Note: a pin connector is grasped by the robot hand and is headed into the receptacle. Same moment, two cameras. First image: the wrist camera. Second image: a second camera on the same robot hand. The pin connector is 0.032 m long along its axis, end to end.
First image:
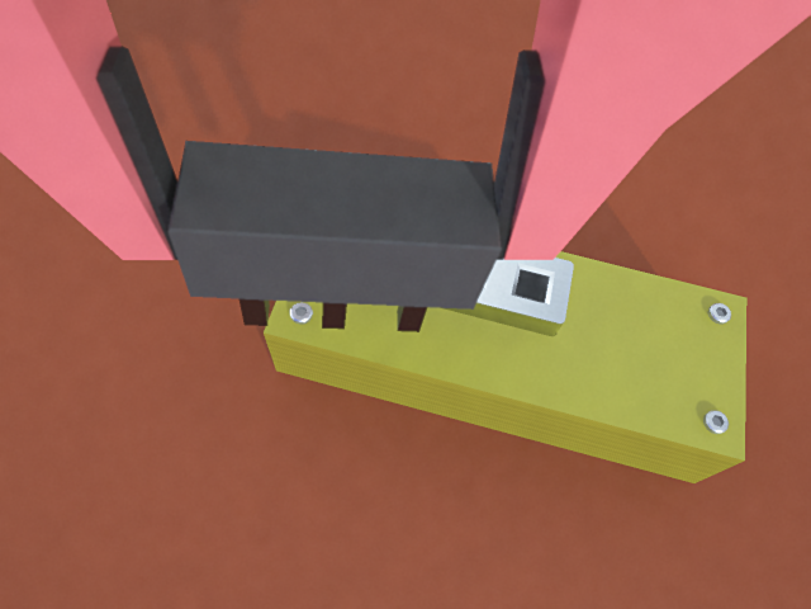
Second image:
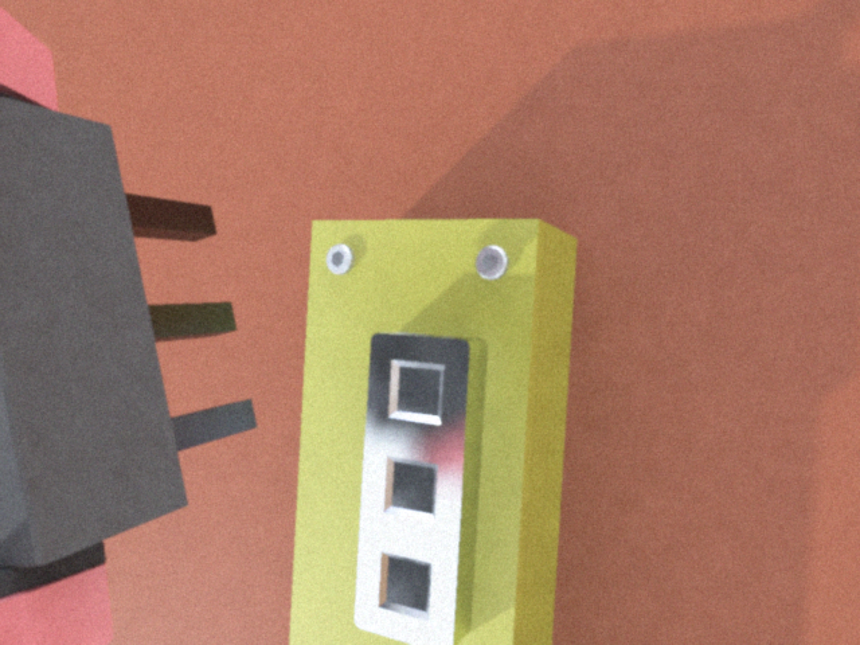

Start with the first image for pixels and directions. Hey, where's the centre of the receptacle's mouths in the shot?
(470, 267)
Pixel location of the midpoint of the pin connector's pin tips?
(333, 318)
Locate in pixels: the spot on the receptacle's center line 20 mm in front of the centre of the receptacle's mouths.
(489, 204)
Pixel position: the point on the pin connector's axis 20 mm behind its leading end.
(338, 250)
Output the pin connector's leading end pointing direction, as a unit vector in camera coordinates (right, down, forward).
[-0.13, 0.47, 0.87]
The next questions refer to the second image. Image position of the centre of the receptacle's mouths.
(410, 488)
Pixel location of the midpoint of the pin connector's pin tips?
(223, 319)
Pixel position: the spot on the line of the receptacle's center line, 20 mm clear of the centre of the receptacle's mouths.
(312, 533)
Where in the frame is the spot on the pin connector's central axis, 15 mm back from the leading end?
(121, 326)
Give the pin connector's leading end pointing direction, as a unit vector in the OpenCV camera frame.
[0.40, -0.06, 0.92]
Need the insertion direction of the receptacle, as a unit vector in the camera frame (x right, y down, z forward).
[0.43, 0.01, 0.90]
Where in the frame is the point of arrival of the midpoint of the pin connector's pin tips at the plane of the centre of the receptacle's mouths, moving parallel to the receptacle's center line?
(276, 320)
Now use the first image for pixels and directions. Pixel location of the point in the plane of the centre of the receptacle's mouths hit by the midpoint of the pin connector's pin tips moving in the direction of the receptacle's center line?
(336, 344)
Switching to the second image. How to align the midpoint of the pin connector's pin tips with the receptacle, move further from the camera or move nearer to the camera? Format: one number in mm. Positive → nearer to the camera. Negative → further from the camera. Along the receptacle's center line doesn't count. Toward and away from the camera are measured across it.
16
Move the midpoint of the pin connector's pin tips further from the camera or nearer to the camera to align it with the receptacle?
Nearer
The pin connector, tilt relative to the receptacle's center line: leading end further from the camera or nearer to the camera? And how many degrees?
Further, 1°
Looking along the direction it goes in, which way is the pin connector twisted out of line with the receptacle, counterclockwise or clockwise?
It's twisted 16° counterclockwise out of line.
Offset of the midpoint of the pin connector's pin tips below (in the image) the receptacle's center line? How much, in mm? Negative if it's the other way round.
-24
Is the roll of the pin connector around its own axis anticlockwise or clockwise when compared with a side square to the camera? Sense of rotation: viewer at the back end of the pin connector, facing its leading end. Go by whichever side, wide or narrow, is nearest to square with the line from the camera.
Anticlockwise
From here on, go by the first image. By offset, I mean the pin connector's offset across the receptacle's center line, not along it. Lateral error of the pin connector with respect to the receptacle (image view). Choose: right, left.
Left
